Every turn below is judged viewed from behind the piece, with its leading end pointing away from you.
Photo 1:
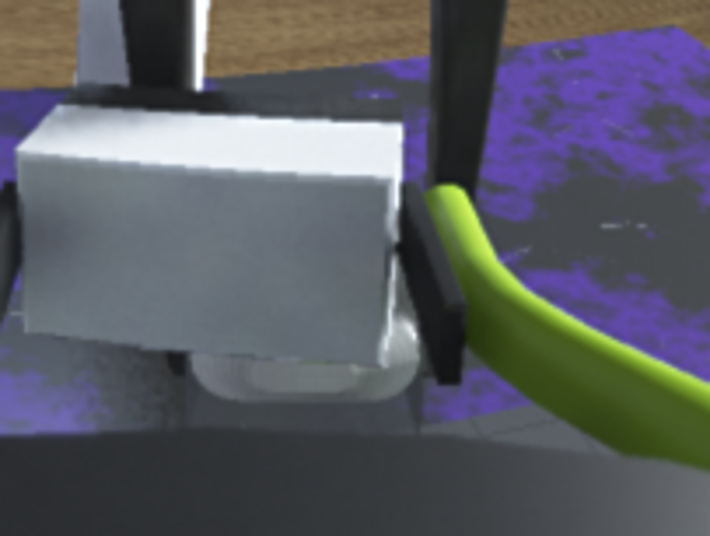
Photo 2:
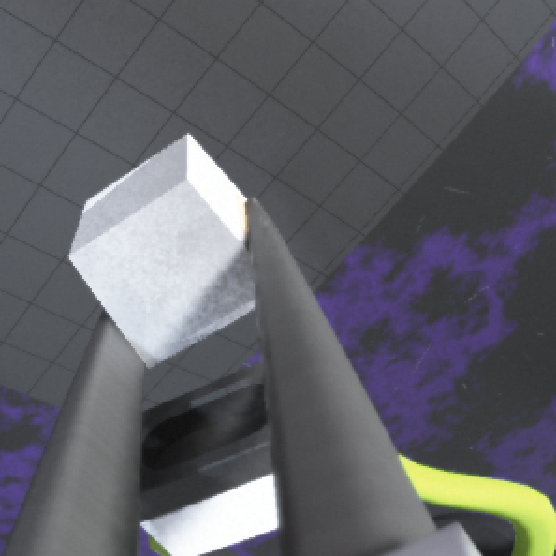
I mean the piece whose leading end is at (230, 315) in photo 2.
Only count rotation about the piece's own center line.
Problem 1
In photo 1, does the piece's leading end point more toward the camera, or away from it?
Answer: Toward
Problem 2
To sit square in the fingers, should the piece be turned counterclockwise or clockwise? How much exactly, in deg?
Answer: 0°
